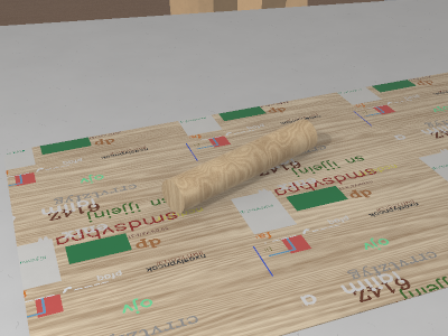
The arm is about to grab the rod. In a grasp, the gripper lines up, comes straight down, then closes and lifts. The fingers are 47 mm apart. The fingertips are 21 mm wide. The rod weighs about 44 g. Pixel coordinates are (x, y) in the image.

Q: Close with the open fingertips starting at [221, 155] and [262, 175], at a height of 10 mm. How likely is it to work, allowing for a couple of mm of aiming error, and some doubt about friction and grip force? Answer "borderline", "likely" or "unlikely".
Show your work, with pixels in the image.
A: Way in: clear.
The fingers overlap it by 16 mm from their tips.
Width at the pads: 25 mm
Once gripped, the pads press on it head-on.
Weight: about 44 g
Center of mass: [244, 162], 0 mm horizontally from the middle of where it's gripped
The pads can hold that.
Answer: likely
